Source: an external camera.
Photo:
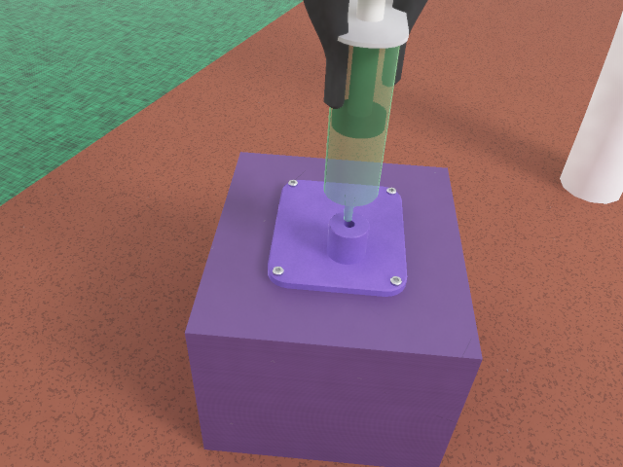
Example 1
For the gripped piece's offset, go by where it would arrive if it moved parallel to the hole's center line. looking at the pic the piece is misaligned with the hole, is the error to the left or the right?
to the left

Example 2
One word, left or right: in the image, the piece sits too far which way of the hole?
left
